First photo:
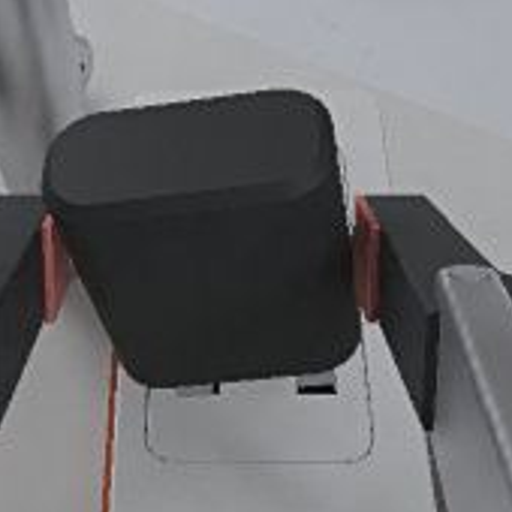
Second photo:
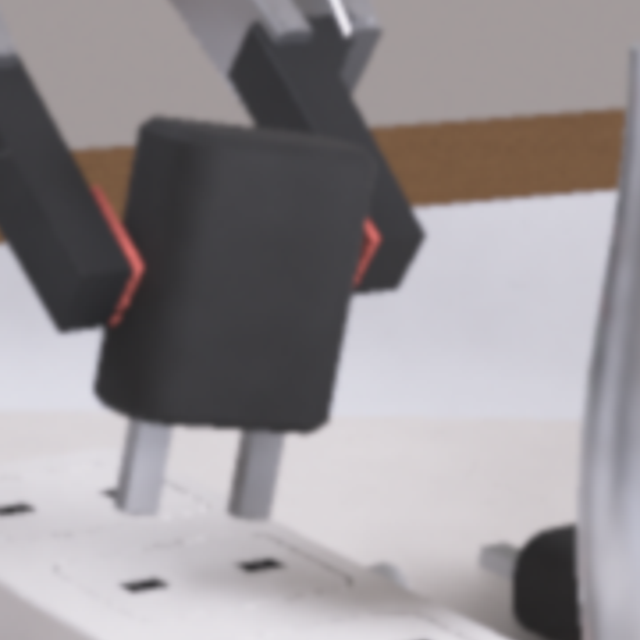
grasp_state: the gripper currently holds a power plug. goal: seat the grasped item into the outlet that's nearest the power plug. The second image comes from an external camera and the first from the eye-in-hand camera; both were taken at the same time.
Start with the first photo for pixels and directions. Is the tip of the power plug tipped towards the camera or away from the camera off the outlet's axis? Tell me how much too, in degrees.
away, 1.4°
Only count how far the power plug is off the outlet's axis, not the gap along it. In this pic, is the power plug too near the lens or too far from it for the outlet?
Too near
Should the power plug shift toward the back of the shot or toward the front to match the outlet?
Toward the back
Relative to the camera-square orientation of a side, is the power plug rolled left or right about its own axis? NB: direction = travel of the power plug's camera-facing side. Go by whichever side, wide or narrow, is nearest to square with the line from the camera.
left
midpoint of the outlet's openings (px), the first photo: (257, 382)
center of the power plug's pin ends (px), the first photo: (255, 382)
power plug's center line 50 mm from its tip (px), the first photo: (202, 209)
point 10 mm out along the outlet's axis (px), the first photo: (259, 353)
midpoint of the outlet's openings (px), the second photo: (202, 575)
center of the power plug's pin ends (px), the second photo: (191, 515)
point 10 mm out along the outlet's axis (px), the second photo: (204, 516)
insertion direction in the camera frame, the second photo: [-0.03, 0.98, 0.19]
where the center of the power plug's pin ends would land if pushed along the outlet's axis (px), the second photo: (190, 565)
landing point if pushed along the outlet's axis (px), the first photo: (254, 406)
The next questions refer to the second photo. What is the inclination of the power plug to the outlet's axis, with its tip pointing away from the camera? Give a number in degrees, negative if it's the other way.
-6.0
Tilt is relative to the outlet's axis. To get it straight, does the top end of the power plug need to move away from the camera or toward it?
Toward
